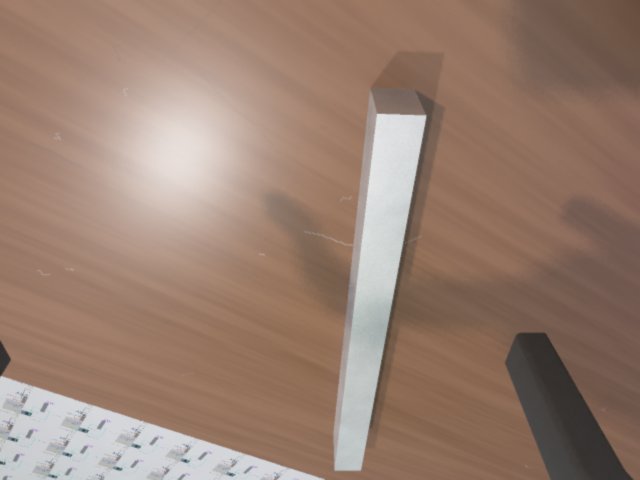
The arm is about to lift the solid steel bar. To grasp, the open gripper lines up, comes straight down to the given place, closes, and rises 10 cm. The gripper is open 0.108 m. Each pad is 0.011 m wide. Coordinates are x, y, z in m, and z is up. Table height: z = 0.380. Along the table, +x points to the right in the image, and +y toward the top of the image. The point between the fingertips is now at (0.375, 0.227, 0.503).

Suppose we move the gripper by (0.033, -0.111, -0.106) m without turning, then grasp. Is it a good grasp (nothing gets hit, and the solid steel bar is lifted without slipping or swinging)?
Yes
